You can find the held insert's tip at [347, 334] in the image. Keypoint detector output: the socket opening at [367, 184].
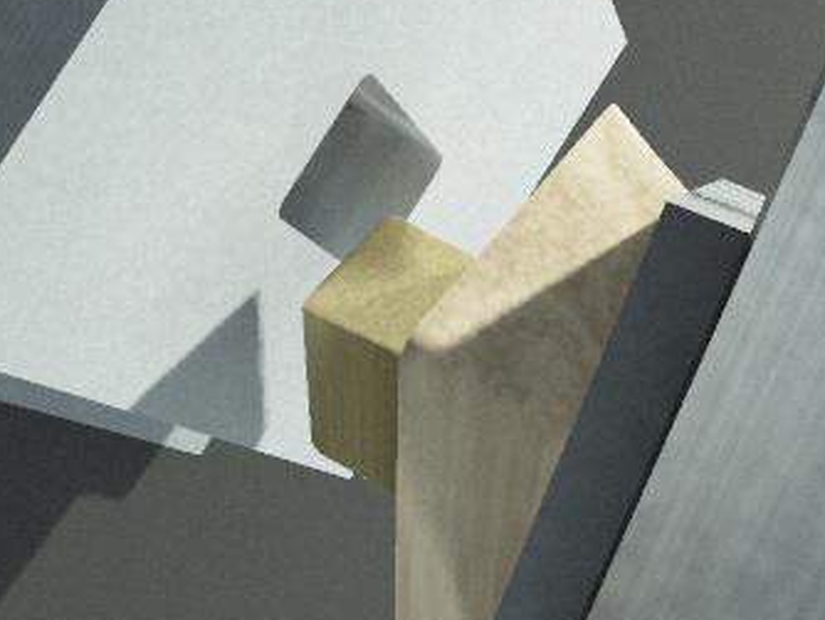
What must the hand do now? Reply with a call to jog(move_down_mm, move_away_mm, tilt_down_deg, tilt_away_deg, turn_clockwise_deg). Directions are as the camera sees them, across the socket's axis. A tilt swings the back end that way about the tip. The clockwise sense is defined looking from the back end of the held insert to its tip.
jog(-9.4, -0.1, 4, -2, -32)

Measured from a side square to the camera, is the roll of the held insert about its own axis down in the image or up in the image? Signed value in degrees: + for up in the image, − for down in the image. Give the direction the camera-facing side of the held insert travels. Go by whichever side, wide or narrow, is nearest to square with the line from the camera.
33

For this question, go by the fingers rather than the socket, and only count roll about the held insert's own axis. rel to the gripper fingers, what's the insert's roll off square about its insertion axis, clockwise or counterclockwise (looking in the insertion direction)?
counterclockwise

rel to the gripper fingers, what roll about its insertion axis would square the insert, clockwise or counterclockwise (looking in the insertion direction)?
clockwise
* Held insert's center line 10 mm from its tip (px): [474, 401]
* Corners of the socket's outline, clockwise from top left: [367, 68], [445, 159], [367, 281], [274, 214]
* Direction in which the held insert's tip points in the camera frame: [-0.88, -0.46, 0.15]
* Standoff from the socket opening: 4 mm
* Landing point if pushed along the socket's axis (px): [296, 302]
